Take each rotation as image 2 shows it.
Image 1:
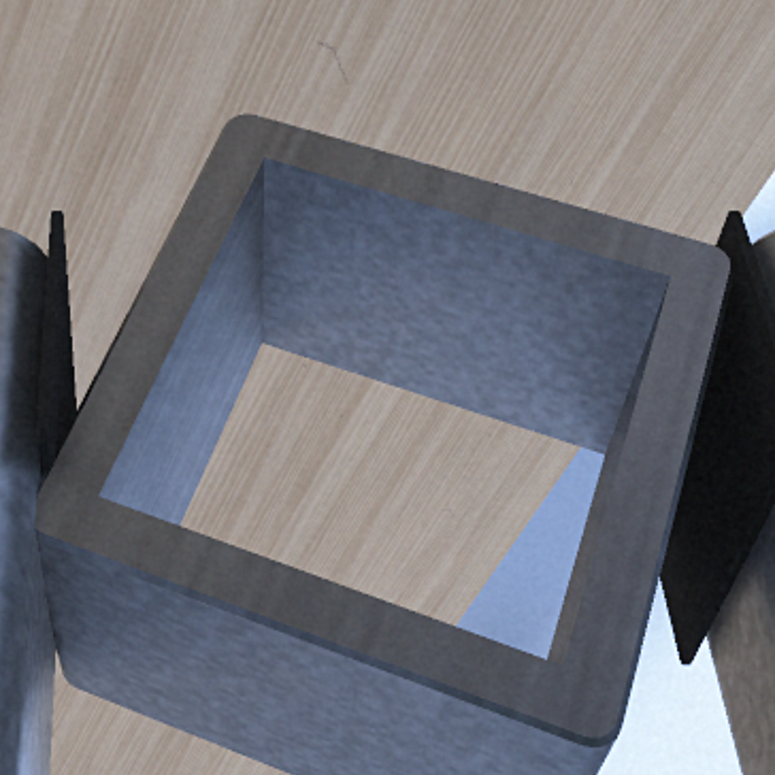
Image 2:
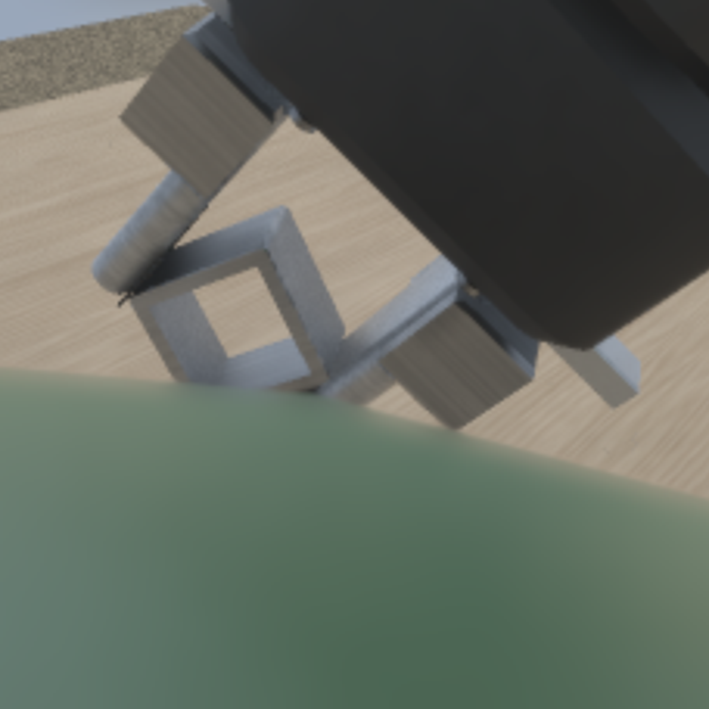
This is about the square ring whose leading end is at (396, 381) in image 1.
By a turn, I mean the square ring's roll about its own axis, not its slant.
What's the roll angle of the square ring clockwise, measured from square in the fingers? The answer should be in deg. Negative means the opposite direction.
23
